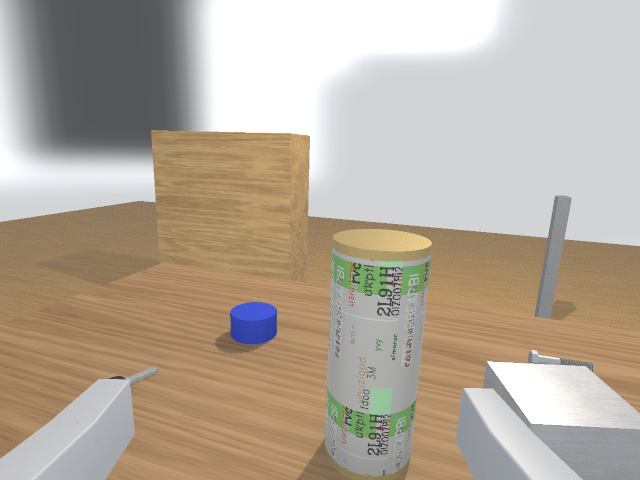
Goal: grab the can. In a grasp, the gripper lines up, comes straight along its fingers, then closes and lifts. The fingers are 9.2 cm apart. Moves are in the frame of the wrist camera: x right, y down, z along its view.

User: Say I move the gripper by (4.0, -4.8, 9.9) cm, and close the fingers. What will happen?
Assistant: It's held firmly, and lifts cleanly.

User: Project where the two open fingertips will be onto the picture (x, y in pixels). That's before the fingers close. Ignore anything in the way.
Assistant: (296, 237) and (467, 242)

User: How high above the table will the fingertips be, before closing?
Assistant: 13.4 cm
